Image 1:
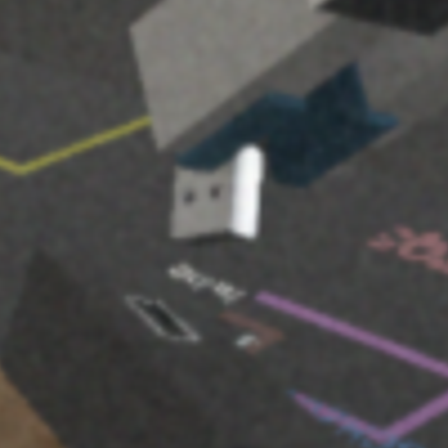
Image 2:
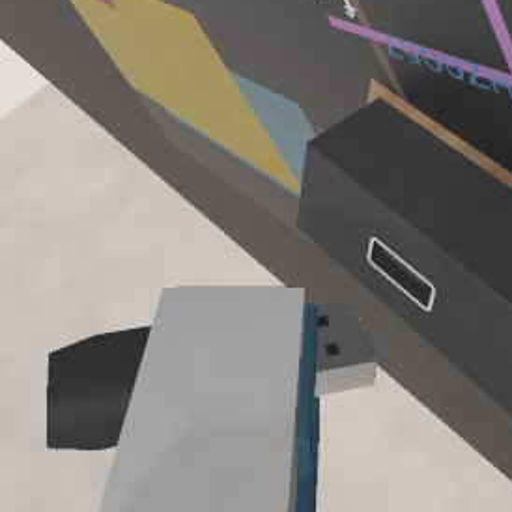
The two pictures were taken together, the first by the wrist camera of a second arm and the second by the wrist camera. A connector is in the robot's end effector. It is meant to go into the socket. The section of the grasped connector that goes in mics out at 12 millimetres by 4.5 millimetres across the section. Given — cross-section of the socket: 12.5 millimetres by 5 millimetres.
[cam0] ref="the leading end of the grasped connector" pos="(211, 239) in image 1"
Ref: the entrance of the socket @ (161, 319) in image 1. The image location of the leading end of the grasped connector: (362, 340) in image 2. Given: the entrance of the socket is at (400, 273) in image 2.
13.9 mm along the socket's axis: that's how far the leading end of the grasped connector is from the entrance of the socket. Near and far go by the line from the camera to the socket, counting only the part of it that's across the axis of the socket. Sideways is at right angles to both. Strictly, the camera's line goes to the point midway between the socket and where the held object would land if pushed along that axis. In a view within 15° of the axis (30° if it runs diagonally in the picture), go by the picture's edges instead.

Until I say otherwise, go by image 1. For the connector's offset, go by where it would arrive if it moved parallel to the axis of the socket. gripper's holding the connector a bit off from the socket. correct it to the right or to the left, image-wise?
to the left
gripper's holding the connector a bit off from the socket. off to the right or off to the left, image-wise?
to the right
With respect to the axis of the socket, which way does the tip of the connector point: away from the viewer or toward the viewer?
Toward
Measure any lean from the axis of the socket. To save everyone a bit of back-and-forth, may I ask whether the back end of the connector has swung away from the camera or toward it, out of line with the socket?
Away
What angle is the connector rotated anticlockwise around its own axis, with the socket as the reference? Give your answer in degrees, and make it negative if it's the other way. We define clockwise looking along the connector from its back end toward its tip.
+10
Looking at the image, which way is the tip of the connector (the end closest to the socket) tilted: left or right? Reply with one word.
right
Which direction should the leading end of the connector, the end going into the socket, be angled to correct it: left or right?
left
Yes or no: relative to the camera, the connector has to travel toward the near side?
No
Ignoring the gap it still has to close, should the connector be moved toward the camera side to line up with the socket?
No
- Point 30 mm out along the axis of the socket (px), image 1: (230, 116)
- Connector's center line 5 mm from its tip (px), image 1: (214, 203)
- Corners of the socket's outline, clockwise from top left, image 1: (127, 298), (158, 303), (195, 339), (164, 334)
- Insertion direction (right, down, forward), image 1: [-0.26, 0.89, 0.36]
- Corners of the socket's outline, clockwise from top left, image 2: (374, 239), (432, 288), (427, 308), (370, 259)
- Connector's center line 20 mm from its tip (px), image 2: (227, 365)
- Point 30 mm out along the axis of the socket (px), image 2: (261, 395)
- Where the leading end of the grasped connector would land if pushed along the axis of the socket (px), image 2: (421, 286)
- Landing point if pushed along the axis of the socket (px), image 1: (179, 332)
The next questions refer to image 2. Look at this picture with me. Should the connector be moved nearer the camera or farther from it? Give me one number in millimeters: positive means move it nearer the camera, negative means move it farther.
-2.3 mm
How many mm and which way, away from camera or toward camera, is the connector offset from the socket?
2.3 mm toward the camera.
